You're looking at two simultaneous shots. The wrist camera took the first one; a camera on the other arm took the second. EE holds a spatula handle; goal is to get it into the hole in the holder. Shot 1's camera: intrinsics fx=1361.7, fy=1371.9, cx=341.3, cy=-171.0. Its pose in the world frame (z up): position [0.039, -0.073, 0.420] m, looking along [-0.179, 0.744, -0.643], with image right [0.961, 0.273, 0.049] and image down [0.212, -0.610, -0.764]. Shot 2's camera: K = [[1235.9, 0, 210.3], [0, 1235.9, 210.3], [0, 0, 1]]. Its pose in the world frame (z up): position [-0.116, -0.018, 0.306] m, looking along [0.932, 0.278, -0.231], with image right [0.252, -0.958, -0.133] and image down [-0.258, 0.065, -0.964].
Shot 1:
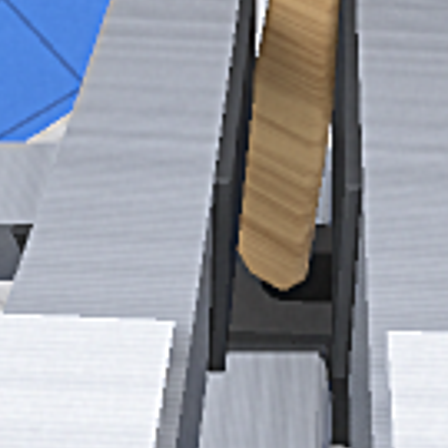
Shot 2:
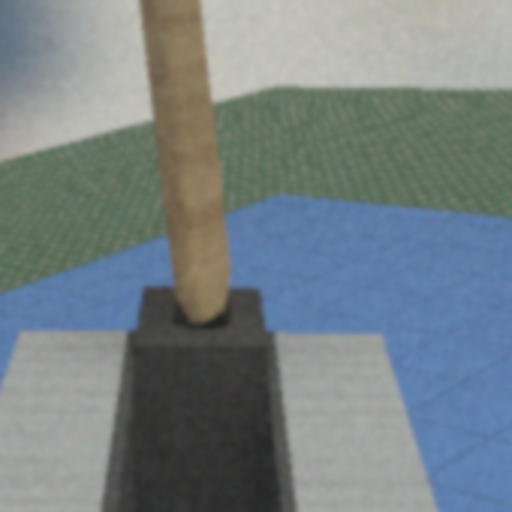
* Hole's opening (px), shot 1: (310, 276)
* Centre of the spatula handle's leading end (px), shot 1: (269, 275)
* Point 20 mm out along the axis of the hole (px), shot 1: (317, 206)
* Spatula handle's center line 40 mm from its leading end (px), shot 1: (294, 81)
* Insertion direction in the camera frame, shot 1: [-0.05, 0.66, 0.75]
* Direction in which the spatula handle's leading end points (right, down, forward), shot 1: [-0.10, 0.75, 0.66]
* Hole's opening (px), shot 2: (201, 311)
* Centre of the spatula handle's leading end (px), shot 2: (207, 314)
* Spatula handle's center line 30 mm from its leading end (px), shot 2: (176, 48)
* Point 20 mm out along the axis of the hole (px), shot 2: (203, 143)
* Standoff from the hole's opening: 1.4 mm
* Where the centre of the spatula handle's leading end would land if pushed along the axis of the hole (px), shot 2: (206, 326)
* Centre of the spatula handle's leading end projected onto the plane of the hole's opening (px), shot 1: (269, 279)

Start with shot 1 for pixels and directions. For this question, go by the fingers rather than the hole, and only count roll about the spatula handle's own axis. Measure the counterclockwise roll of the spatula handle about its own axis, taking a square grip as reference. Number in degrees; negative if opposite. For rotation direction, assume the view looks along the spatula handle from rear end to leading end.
-28

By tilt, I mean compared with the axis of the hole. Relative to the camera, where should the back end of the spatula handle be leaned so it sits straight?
Toward the camera

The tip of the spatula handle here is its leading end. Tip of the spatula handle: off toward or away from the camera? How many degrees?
Toward, 7°

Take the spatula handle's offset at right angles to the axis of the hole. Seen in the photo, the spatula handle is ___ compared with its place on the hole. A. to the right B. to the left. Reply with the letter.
B

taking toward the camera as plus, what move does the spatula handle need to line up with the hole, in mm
-0.7 mm

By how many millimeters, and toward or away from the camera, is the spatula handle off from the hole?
0.7 mm toward the camera.

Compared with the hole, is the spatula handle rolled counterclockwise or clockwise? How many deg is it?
Clockwise, 28°

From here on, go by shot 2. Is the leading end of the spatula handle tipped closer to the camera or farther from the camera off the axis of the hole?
Closer
